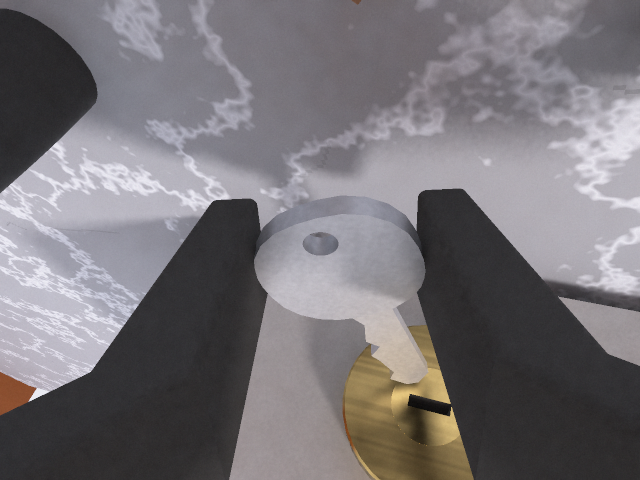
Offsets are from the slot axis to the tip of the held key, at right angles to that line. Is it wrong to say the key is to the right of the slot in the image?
Yes
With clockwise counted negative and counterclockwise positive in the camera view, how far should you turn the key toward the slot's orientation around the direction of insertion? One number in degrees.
-17°
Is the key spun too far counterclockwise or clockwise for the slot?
Counterclockwise
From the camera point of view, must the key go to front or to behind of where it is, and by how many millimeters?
To front, 3.1 mm
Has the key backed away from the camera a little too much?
Yes
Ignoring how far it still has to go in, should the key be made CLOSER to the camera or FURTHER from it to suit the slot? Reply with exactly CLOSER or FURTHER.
CLOSER
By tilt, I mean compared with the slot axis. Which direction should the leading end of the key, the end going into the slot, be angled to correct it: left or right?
left
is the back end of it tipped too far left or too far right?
left
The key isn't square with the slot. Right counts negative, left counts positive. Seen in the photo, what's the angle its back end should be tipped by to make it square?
-18°
